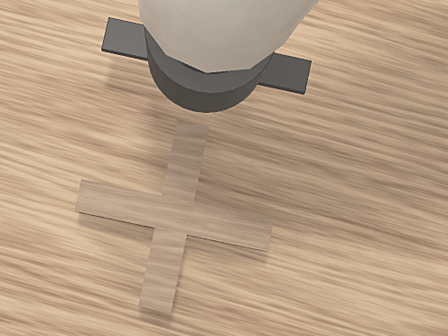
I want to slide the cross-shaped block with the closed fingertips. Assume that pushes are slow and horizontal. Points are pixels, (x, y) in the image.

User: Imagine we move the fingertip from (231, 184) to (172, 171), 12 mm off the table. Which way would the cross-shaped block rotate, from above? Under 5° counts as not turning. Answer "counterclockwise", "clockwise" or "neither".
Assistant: counterclockwise
